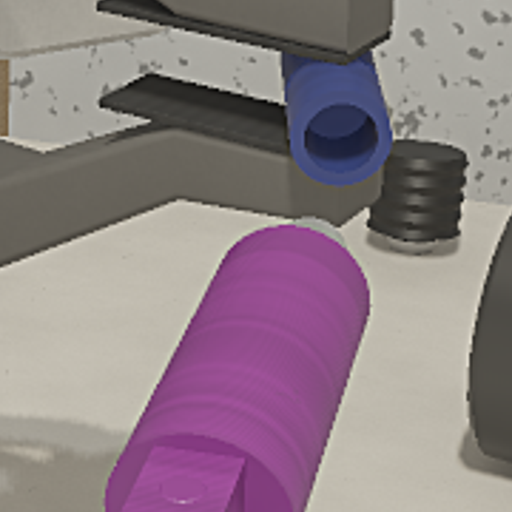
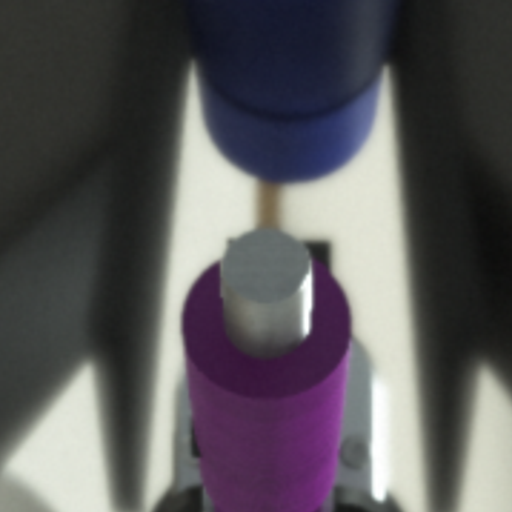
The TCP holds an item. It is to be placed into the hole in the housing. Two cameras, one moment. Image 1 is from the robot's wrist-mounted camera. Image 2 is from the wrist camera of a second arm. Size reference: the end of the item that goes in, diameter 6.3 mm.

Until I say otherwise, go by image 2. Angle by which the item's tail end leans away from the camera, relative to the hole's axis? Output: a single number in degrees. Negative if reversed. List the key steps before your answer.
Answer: Tip at (266, 264)
50 mm back along its center line: (268, 496)
If it were straight, that would be at (272, 384)
The difference has a component of 114.1 px nearer to the camera
At about 9.61 px/mm, that's 114.1 / 9.61 = 11.9 mm
Its tail end leans asin(11.9 / 50) = 14° that way, so its tip points further from the camera
So: -14
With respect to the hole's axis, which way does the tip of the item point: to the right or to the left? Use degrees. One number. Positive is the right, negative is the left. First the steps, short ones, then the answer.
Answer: Tip at (266, 264)
50 mm back along its center line: (268, 496)
If it were straight, that would be at (272, 384)
The difference has a component of 5.6 px to the left
At about 9.93 px/mm, that's 5.6 / 9.93 = 0.6 mm
Its tail end leans asin(0.6 / 50) = 1° that way, so its tip points to the right
So: 1
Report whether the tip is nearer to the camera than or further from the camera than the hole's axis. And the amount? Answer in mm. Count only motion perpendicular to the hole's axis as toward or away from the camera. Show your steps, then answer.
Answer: Image 2: tip at (266, 264), hole at (289, 101)
Image 1: tip at (312, 249), hole at (341, 138)
Let g be the gap along the axis, d the offset away from image 2's camera, and s the offset to the right in image 2
s ≈ -1.6 mm
In image 2 it looks 11.3 mm out along the axis: 0.36 g - 0.93 d - 0.03 s = 11.3
In image 1 it looks 8.7 mm out along the axis: 0.39 g + 0.23 d - 0.89 s = 8.7
Solving: g = 21.0 mm, d = -4.0 mm
So: nearer, 4.0 mm
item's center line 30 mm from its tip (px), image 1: (233, 435)
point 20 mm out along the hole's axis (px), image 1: (357, 229)
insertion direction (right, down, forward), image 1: [-0.01, -0.51, 0.86]
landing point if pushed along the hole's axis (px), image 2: (261, 167)
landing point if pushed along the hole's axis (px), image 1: (299, 152)
